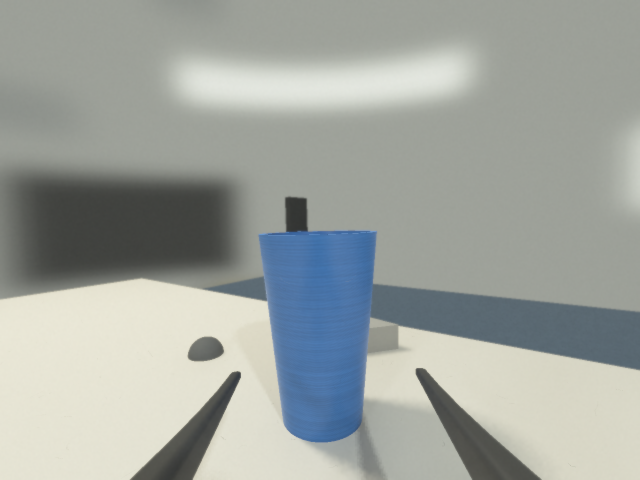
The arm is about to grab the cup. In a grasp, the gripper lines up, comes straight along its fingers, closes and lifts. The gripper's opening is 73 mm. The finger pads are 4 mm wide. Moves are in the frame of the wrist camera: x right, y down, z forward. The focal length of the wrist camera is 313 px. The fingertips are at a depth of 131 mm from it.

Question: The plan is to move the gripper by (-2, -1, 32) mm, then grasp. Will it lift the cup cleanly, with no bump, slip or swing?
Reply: No

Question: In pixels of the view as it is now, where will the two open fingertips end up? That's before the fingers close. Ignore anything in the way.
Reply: (252, 346) and (392, 343)

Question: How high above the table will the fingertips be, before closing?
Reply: 54 mm
